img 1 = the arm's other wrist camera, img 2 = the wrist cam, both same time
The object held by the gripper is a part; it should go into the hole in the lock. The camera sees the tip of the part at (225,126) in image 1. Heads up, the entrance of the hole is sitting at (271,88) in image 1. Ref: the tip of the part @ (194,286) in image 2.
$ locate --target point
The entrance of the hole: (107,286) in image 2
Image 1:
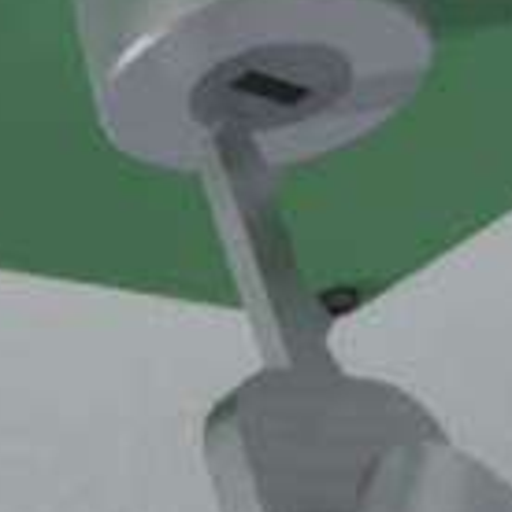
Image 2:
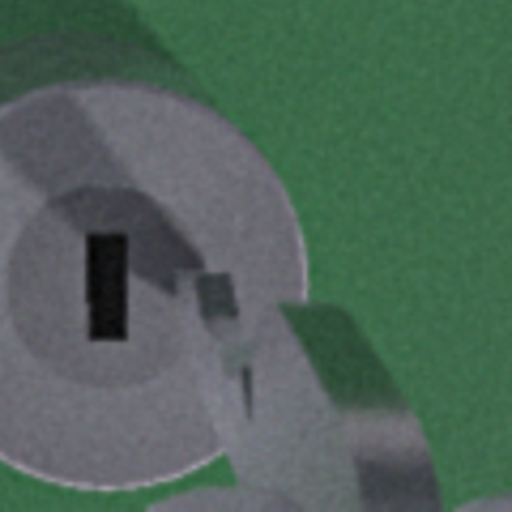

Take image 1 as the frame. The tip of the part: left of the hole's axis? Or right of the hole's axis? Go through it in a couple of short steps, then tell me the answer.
Tip at (225,126), hole at (271,88)
Gap along the axis ≈ 0.2 mm
Pushed straight in, it lands at (224,123)
Its miss has a component of 54.9 px left
Scale that way ≈ 13.73 px/mm
Offset = 54.9 / 13.73 = 4.0 mm
Final answer: left
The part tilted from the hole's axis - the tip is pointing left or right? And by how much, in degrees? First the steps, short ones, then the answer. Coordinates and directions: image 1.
Tip at (225,126)
30 mm back along its center line: (346,474)
If it were straight, that would be at (320,491)
The difference has a component of 29.5 px right
At about 15.21 px/mm, that's 29.5 / 15.21 = 1.9 mm
Its rear end leans asin(1.9 / 30) = 4° that way, so its tip points left
Final answer: left, 4 degrees
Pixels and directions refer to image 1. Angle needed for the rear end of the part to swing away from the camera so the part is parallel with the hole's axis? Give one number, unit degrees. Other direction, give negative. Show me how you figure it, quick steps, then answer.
If it were straight, the part would be seen about 60° from end-on
It's seen about 57° from end-on
Its rear end leans 60 - 57 = 3° closer to the camera, so its tip points farther from the camera
Final answer: +3
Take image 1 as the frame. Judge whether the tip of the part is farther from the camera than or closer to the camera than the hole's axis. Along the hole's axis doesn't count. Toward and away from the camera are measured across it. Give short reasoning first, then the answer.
Image 1: tip at (225,126), hole at (271,88)
Image 2: tip at (194,286), hole at (107,286)
Let g be the gap along the axis, d the offset away from image 1's camera, and s the offset to the right in image 1
s ≈ -4.0 mm
In image 1 it looks 2.0 mm out along the axis: 0.86 g + 0.52 d + 0.01 s = 2.0
In image 2 it looks 4.6 mm across the axis (right is positive): 0.93 d - 0.36 s = 4.6
Solving: g = 0.3 mm, d = 3.4 mm
Final answer: farther
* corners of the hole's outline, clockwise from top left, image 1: (226,86), (250,68), (315,89), (291,106)
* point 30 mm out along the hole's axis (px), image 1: (374,455)
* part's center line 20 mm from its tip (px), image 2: (272,449)
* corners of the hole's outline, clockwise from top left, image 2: (85,231), (127,231), (128,341), (86,341)
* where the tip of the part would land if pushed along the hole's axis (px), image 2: (193,284)
